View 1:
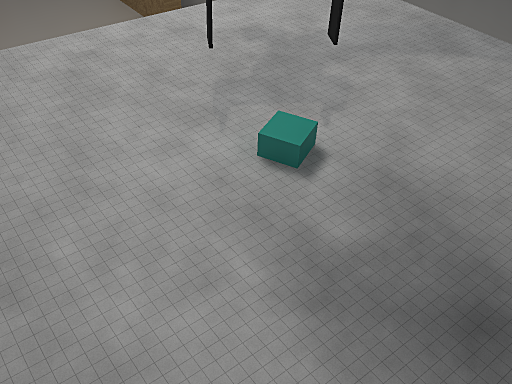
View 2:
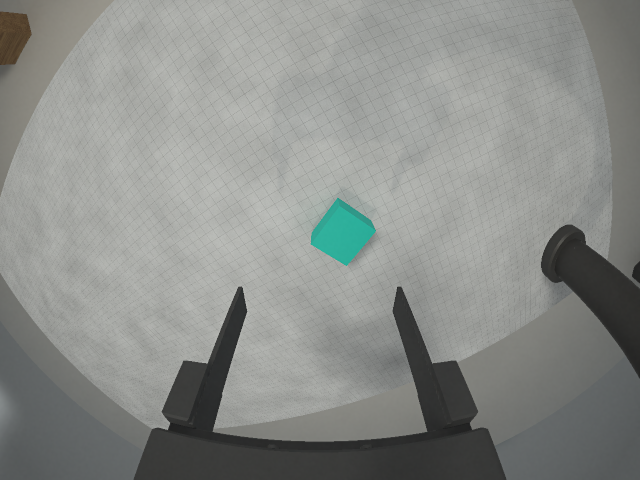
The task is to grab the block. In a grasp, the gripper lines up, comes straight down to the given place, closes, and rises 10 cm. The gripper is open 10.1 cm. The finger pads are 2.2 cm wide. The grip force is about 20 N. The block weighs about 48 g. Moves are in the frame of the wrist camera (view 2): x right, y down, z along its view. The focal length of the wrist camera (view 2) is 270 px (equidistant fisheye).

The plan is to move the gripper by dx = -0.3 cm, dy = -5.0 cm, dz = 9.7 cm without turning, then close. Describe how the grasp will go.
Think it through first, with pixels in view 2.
Open fingertips: (267, 230) and (366, 230)
Their height above the table: 0.6 cm
Way in: a finger hits the block at (373, 234).
Answer: A finger hits the block on the way in.
